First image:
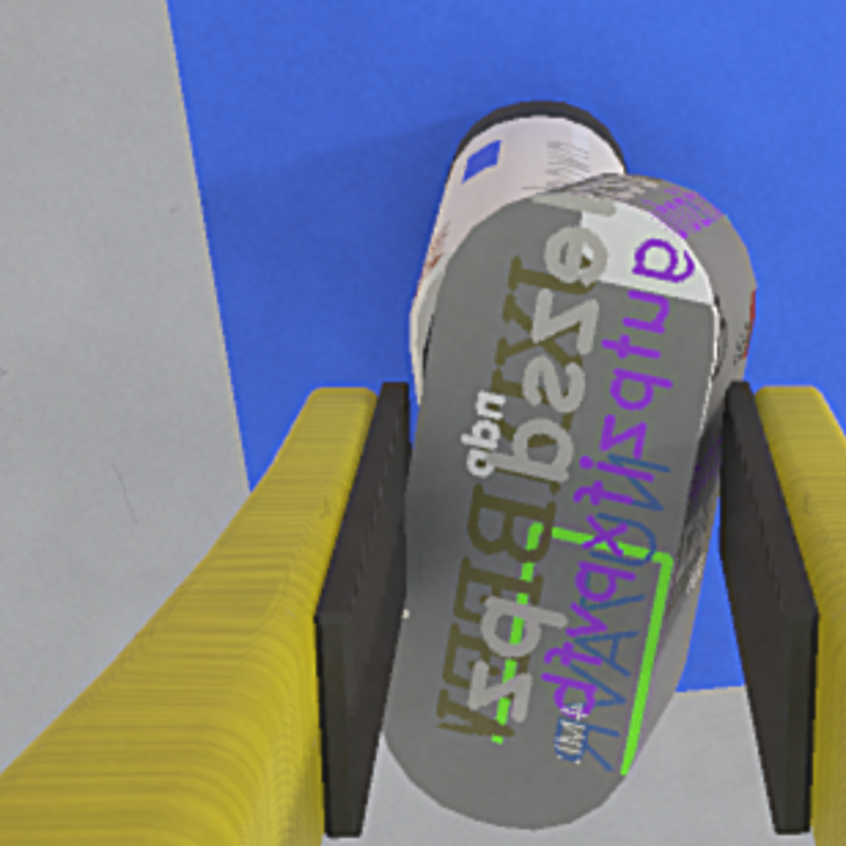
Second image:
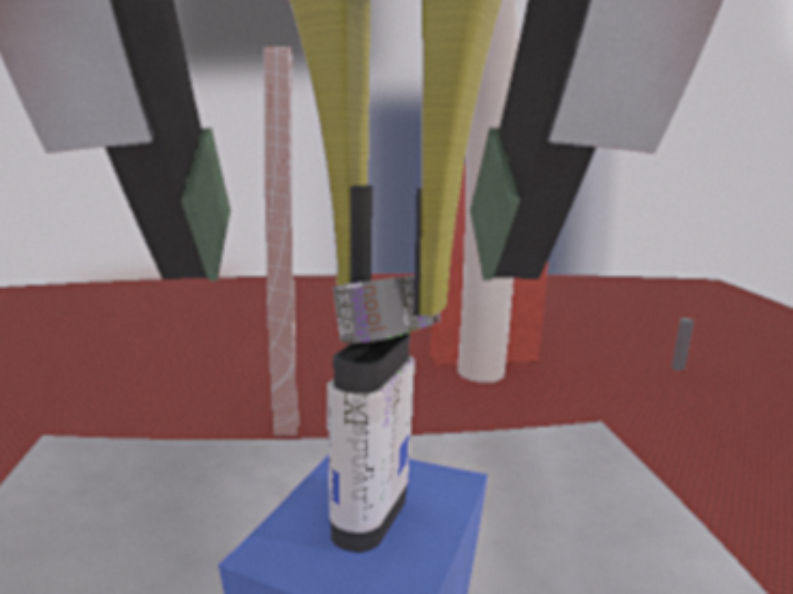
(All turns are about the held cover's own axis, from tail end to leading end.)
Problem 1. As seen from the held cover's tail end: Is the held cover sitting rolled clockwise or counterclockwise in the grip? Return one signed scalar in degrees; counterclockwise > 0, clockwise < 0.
-10
